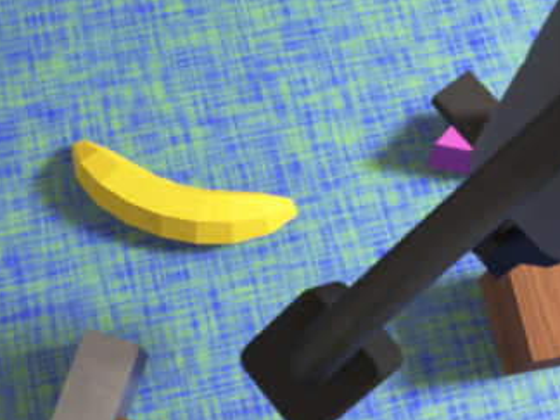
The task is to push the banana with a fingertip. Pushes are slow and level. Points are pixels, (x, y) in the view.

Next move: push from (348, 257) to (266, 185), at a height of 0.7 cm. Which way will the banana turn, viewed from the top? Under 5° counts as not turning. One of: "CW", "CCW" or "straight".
CCW
